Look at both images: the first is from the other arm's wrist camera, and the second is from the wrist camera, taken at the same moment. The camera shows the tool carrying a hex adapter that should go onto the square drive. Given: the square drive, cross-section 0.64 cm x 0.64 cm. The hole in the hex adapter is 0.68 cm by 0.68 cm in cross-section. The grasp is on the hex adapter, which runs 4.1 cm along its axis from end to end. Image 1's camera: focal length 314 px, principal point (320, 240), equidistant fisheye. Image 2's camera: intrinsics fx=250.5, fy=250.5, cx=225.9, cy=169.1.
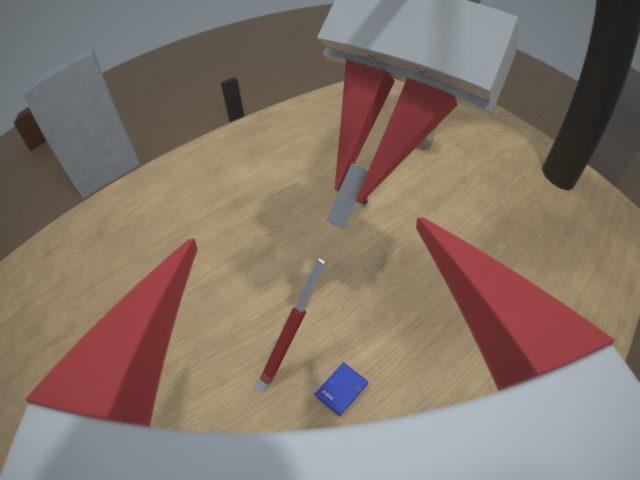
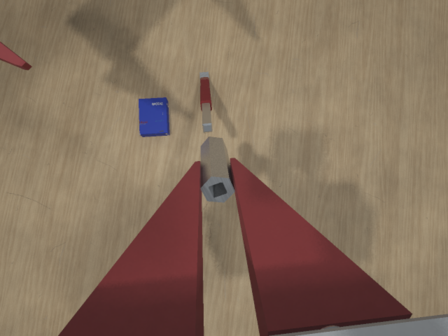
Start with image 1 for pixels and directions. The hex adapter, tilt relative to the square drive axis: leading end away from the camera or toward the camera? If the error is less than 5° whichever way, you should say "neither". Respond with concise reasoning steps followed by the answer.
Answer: If it were straight, the hex adapter would be seen about 75° from end-on
It's seen about 75° from end-on
Its back end leans 75 - 75 = 0°
Answer: neither
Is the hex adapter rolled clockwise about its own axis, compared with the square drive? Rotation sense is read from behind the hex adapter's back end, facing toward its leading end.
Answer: No
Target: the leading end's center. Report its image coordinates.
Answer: (336, 223)
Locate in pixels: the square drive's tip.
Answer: (323, 259)
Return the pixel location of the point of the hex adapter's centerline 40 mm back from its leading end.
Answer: (360, 169)
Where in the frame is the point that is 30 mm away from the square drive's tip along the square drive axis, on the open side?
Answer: (341, 221)
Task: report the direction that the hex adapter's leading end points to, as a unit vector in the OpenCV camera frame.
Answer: [-0.39, 0.86, 0.33]
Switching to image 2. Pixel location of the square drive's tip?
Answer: (207, 128)
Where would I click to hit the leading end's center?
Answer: (213, 147)
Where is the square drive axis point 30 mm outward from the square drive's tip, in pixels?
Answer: (208, 149)
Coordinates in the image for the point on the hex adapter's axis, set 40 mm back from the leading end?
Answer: (217, 188)
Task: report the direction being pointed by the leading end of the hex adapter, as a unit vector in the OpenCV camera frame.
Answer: [-0.08, -0.53, 0.85]
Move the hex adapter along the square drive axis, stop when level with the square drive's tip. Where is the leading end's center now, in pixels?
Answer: (212, 129)
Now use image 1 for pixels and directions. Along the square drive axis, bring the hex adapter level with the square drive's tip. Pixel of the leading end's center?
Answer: (320, 257)
